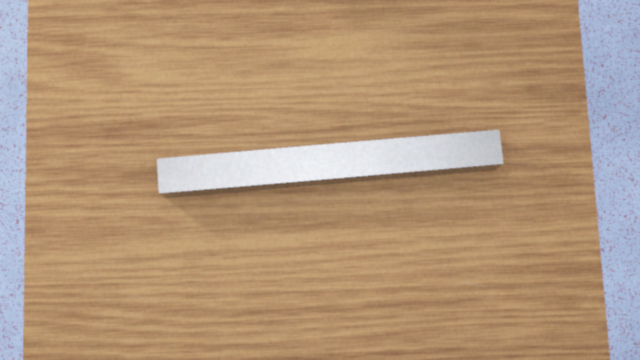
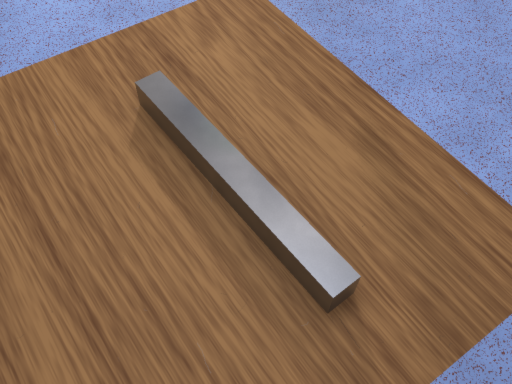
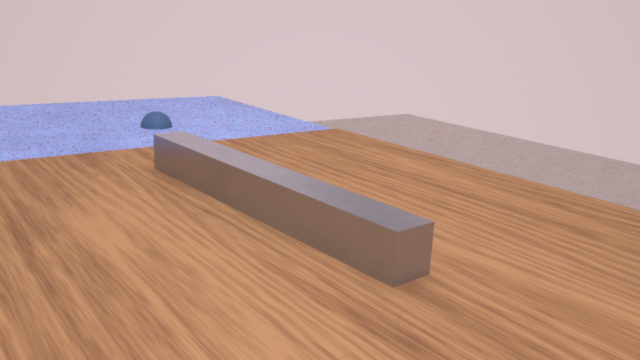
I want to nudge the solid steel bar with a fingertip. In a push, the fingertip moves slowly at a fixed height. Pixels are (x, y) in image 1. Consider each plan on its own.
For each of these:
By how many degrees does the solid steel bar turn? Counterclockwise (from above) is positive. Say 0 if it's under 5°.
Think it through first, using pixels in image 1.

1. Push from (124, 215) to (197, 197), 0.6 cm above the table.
Center of mass: (329, 164)
Looking along the push, its line passes 0.2 cm left of the center of mass.
That leaves almost no lever to turn it.
Answer: 0

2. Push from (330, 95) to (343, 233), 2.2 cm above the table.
Center of mass: (329, 164)
Looking along the push, its line passes 0.5 cm left of the center of mass.
Pushing on the left turns it clockwise.
Answer: -31

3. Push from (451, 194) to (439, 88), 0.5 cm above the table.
Center of mass: (329, 164)
Looking along the push, its line passes 8.8 cm right of the center of mass.
Pushing on the right turns it counterclockwise.
Answer: 29

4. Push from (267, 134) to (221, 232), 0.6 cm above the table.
Center of mass: (329, 164)
Looking along the push, its line passes 5.3 cm right of the center of mass.
Pushing on the right turns it counterclockwise.
Answer: 25

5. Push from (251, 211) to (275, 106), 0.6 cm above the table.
Center of mass: (329, 164)
Looking along the push, its line passes 5.0 cm left of the center of mass.
Pushing on the left turns it clockwise.
Answer: -32

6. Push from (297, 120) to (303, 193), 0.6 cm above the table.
Center of mass: (329, 164)
Looking along the push, its line passes 2.1 cm right of the center of mass.
Pushing on the right turns it counterclockwise.
Answer: 20

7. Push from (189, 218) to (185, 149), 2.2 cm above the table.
Center of mass: (329, 164)
Looking along the push, its line passes 10.5 cm left of the center of mass.
Pushing on the left turns it clockwise.
Answer: -15

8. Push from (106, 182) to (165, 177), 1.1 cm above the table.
Center of mass: (329, 164)
Looking along the push, its line passes 0.1 cm left of the center of mass.
That leaves almost no lever to turn it.
Answer: 0
